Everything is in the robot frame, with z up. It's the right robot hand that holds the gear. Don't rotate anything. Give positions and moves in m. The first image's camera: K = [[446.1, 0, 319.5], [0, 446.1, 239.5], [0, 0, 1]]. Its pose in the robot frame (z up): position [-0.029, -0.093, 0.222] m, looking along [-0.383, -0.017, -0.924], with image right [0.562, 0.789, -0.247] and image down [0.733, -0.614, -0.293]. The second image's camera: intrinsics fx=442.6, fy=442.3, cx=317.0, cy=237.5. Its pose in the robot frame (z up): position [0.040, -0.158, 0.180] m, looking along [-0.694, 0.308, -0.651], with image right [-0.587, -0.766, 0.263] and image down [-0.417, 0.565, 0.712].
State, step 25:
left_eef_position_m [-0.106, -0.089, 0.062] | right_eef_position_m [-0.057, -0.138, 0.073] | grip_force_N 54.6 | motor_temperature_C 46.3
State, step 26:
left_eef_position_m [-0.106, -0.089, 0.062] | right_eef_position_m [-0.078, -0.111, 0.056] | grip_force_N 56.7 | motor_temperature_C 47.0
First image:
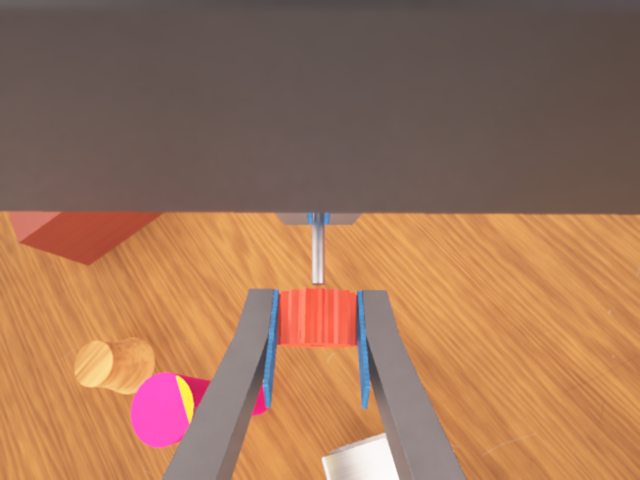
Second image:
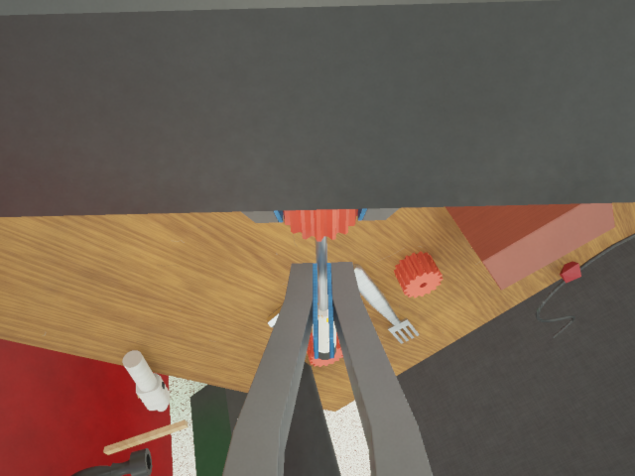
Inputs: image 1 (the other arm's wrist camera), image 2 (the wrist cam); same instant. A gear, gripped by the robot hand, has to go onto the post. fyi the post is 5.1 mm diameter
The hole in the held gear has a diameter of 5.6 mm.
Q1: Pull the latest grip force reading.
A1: 56.7 N
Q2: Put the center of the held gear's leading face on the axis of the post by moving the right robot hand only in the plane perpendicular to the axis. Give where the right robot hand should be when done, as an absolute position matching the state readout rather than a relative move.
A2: [-0.078, -0.111, 0.057]
